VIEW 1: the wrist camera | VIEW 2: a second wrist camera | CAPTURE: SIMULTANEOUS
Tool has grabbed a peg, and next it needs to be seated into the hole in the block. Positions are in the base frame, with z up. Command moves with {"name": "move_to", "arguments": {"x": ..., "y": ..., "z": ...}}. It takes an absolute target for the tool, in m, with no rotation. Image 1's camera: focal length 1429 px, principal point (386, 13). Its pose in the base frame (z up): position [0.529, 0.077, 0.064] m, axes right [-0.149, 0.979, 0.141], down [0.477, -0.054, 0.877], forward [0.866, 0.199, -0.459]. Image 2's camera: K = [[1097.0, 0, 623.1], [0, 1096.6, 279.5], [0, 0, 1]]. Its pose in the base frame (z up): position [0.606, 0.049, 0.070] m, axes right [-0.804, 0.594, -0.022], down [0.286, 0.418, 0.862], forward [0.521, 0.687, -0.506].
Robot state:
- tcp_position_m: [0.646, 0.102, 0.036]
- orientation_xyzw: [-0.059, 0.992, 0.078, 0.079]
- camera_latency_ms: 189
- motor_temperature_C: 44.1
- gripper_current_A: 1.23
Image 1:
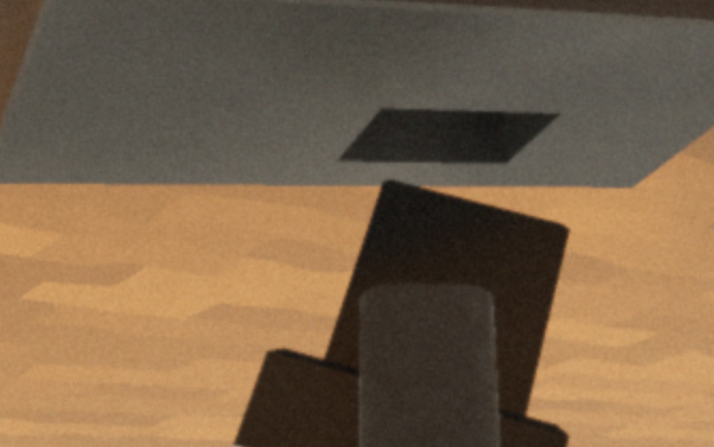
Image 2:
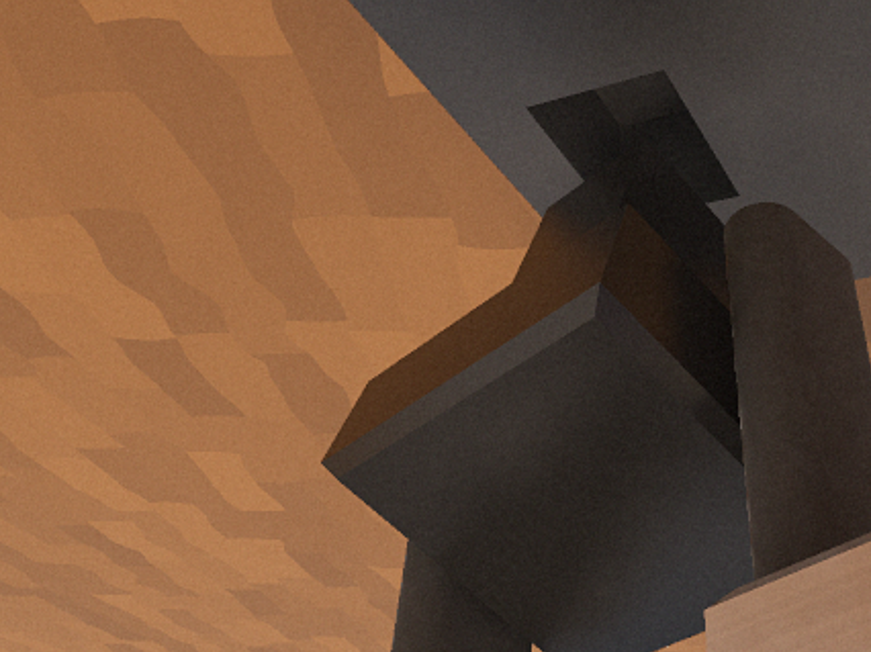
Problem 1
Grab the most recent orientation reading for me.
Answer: [-0.059, 0.992, 0.078, 0.079]

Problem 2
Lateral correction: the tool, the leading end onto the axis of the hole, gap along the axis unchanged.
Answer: {"name": "move_to", "arguments": {"x": 0.649, "y": 0.102, "z": 0.036}}

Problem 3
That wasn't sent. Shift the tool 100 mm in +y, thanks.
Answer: {"name": "move_to", "arguments": {"x": 0.646, "y": 0.202, "z": 0.036}}
